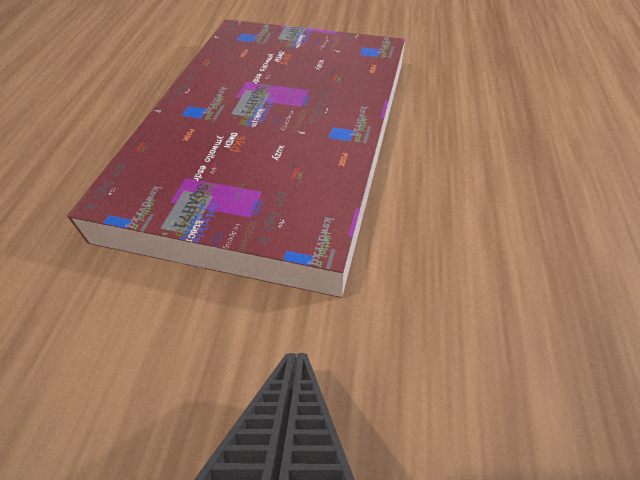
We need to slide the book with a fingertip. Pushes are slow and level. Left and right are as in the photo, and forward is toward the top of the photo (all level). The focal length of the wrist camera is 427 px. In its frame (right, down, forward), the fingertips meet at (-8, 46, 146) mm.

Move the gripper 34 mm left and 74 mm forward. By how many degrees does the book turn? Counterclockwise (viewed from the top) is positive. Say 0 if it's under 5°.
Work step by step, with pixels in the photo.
The push goes from (296, 374) to (226, 211).
In the photo, it goes mostly up.
The center of mass is at (269, 125). Projected to the push's height, it's at (268, 118).
The push's line passes left of the center of mass.
Pushing up, left of the center of mass, turns it clockwise.
Answer: -7
